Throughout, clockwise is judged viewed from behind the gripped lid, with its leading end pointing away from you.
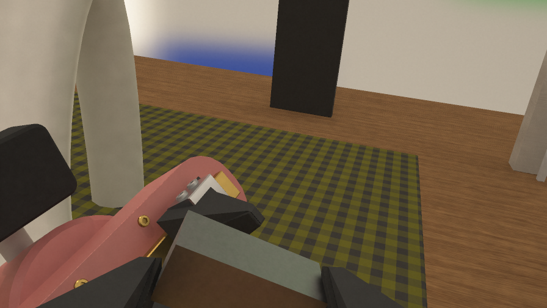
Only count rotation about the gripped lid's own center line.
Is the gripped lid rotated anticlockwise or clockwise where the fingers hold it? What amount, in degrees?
Clockwise, 21°
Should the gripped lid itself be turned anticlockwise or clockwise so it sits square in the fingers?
Anticlockwise
